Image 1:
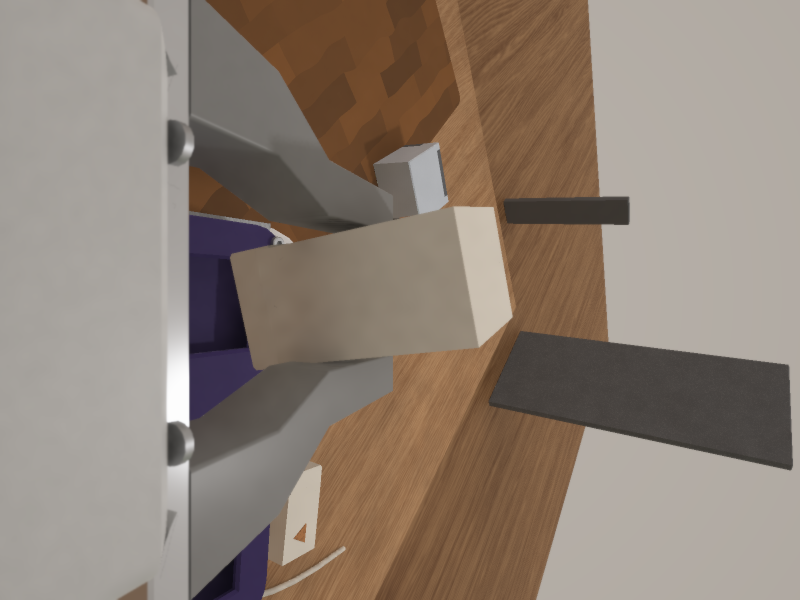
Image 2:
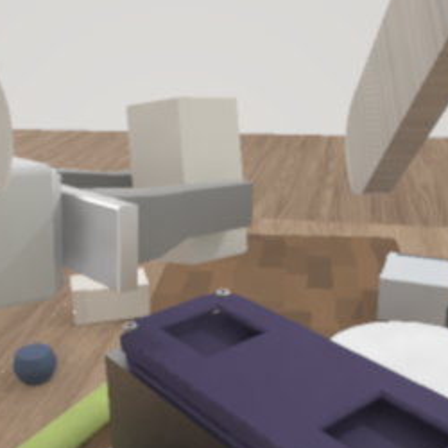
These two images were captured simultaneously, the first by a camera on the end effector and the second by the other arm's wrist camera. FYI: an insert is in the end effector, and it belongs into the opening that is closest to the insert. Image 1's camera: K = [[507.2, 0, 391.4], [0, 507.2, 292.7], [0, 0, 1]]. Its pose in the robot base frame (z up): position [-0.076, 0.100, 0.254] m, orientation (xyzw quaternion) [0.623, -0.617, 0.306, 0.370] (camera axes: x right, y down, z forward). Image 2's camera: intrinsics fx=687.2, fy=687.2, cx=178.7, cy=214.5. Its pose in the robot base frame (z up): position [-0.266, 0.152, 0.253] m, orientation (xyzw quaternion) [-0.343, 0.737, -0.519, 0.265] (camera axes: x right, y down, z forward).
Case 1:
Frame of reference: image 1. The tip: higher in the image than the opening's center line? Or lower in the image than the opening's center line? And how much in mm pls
3 mm higher
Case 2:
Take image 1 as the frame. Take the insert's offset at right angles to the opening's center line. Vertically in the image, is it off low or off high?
High
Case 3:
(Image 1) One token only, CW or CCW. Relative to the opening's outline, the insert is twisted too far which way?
CCW
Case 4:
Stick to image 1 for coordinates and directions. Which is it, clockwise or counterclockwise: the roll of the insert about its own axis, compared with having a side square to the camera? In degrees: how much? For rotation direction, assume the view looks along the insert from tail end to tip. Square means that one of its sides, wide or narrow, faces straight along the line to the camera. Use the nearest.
4° counterclockwise
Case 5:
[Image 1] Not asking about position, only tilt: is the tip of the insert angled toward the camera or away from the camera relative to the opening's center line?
toward
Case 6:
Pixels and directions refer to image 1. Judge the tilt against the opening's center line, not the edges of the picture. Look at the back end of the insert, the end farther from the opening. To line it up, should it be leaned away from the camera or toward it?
Toward it
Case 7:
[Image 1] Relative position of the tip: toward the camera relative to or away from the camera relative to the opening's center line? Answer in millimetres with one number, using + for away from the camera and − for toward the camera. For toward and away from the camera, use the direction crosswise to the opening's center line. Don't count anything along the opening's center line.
-6
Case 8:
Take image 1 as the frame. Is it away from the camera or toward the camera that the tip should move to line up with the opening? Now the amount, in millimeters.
6 mm away
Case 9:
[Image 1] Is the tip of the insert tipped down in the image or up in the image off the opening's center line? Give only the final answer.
down
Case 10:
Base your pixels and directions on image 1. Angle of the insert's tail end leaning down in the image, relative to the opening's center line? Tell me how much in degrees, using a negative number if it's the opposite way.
-13
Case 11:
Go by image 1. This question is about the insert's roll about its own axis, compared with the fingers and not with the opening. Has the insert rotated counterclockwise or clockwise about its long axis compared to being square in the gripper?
counterclockwise
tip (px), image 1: (276, 303)
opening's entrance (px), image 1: (217, 305)
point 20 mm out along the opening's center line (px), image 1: (265, 312)
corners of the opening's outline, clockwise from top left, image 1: (177, 255), (256, 261), (251, 348), (172, 357)
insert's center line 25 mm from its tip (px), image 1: (361, 289)
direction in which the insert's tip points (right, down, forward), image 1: [-0.89, 0.14, 0.44]
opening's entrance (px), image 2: (212, 328)
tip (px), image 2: (193, 256)
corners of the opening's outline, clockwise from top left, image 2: (160, 326), (217, 305), (265, 330), (206, 355)
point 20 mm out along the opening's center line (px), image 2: (211, 279)
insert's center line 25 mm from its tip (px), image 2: (188, 186)
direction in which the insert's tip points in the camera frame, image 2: [0.08, 0.99, 0.08]
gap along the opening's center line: 29 mm
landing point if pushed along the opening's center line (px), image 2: (195, 329)
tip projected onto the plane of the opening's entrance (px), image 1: (203, 293)
